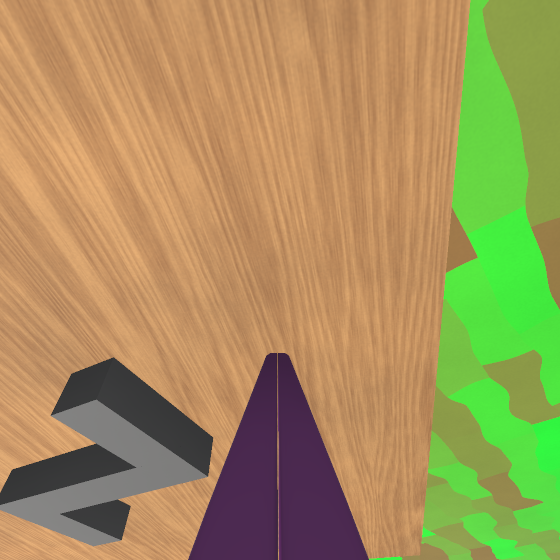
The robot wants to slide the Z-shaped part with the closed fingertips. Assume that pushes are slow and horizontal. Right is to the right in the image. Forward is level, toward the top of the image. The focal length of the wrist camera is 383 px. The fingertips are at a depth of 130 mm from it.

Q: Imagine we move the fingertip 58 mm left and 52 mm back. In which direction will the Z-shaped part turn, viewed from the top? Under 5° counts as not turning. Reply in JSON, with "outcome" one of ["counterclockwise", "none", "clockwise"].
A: {"outcome": "none"}
